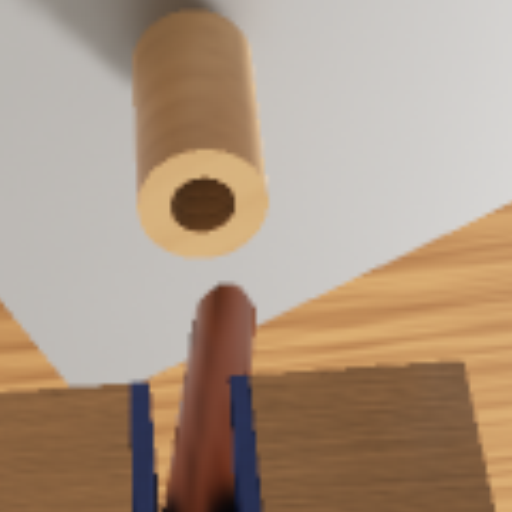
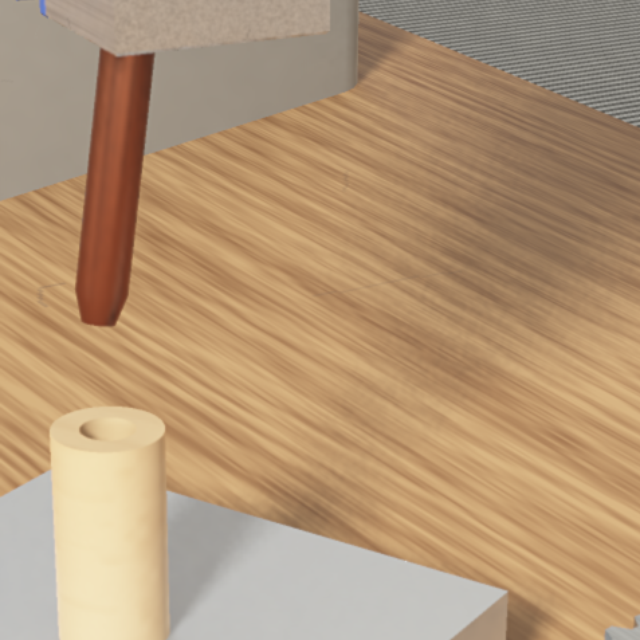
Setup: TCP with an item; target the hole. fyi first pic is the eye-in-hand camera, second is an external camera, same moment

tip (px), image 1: (227, 300)
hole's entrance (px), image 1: (202, 205)
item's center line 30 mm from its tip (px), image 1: (202, 491)
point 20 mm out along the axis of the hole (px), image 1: (214, 352)
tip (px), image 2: (98, 322)
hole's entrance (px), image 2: (107, 429)
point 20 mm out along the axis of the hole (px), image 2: (101, 236)
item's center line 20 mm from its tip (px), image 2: (120, 113)
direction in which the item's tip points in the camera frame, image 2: [-0.16, 0.96, 0.23]
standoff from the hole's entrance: 12 mm
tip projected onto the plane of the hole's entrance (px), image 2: (102, 436)
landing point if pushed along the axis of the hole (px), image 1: (220, 216)
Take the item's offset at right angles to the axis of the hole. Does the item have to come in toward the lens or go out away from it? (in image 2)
out
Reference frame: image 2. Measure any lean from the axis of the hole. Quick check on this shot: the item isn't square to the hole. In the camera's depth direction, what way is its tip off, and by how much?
Toward the camera, 10.0°
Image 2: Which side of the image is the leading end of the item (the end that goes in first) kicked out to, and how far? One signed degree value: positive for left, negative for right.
7.7°
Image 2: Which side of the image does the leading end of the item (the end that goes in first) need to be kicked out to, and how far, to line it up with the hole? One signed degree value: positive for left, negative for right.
-7.7°
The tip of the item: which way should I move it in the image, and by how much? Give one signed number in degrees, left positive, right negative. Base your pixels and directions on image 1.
5.6°
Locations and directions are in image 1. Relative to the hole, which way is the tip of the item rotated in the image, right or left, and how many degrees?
Right, 5.6 degrees
